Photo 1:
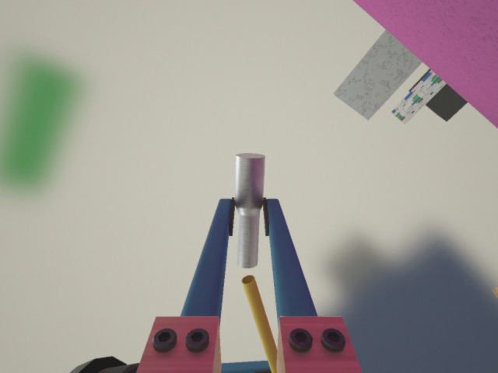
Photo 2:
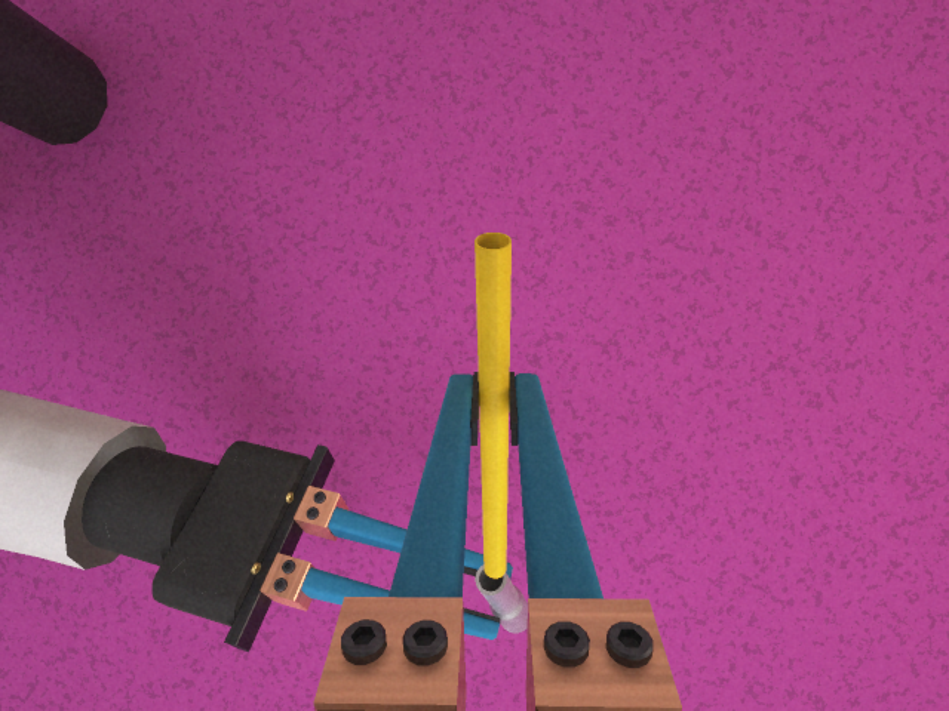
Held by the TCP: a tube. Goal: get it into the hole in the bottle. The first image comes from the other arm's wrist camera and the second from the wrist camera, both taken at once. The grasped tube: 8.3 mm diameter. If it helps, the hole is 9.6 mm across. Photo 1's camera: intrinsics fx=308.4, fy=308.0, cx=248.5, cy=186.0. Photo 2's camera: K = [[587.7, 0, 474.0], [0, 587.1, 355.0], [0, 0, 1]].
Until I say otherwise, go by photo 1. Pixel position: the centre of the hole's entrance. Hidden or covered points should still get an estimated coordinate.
(246,262)
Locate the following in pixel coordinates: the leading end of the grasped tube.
(248,279)
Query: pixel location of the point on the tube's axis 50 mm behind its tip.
(267,339)
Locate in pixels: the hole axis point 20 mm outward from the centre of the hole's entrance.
(245,293)
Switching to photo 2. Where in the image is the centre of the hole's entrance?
(491,578)
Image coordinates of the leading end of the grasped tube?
(495,567)
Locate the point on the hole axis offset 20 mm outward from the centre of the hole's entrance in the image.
(480,563)
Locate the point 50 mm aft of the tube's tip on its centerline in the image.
(494,481)
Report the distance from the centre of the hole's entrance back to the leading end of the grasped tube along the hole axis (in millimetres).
13 mm
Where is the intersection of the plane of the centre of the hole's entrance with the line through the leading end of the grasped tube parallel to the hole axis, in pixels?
(501,577)
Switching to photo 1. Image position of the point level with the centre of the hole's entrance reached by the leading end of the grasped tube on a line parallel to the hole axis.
(248,259)
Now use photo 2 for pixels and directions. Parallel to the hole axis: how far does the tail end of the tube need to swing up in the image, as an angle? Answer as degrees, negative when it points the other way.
-14
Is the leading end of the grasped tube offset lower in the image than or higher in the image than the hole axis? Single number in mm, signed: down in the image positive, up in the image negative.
0
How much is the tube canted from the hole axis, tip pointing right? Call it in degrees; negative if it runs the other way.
-10
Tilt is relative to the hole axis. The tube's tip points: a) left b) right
a
